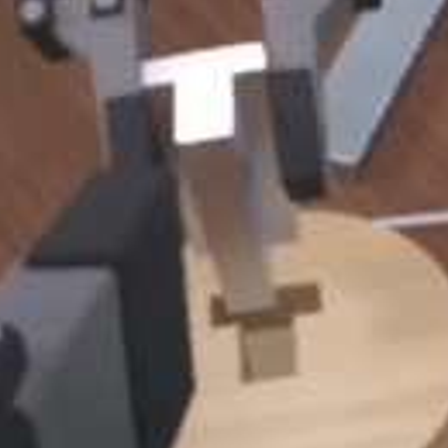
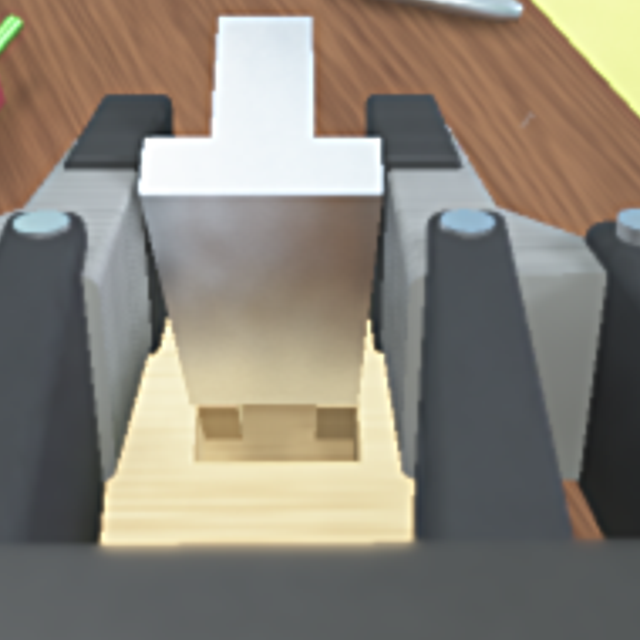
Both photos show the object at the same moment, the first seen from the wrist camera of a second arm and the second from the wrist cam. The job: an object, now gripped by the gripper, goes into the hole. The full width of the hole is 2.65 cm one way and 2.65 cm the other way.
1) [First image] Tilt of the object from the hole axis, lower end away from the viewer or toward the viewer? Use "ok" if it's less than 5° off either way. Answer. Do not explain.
ok
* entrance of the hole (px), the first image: (267, 332)
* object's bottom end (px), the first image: (249, 267)
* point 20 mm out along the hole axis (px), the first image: (252, 277)
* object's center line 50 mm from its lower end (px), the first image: (205, 102)
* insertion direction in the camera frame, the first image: [0.04, 0.61, 0.79]
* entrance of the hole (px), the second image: (277, 383)
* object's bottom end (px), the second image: (275, 328)
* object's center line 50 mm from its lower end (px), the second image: (264, 114)
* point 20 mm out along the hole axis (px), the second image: (274, 329)
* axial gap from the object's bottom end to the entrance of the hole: 22.3 mm
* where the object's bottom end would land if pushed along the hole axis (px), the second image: (278, 388)
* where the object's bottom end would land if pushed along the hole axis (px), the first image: (266, 328)
